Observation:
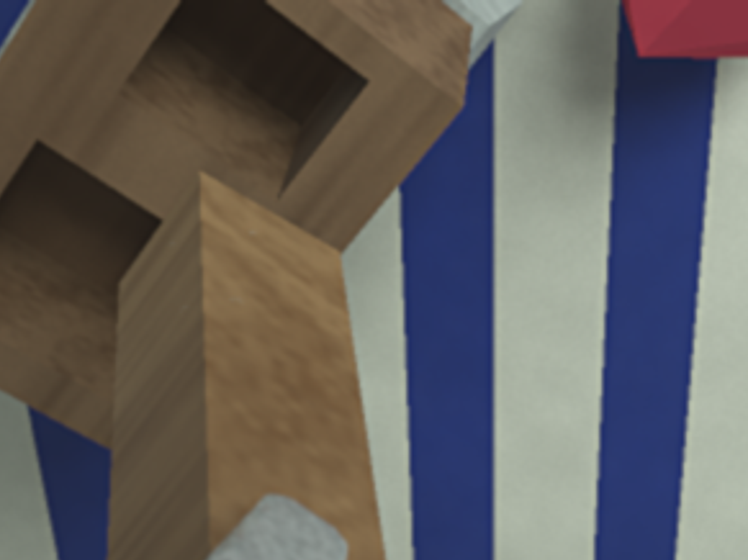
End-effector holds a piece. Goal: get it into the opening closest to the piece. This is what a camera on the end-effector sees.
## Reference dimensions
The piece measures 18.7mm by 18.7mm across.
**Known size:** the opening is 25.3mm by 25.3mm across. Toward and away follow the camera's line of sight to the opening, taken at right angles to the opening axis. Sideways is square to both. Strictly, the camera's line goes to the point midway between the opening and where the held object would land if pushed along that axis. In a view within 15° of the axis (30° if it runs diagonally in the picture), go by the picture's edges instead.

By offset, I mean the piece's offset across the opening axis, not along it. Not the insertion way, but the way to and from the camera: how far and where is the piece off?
2.2 mm too far from the camera
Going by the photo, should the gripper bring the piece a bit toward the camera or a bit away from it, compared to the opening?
A bit toward the camera, 2.2 mm.
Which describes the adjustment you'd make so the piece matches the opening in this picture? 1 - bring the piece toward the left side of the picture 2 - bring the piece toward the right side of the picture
1
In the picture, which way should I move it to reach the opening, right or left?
left
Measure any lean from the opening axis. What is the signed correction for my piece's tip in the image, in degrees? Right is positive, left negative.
11°
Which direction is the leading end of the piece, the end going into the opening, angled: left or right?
left
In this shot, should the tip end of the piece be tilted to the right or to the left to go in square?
It should be tilted to the right.
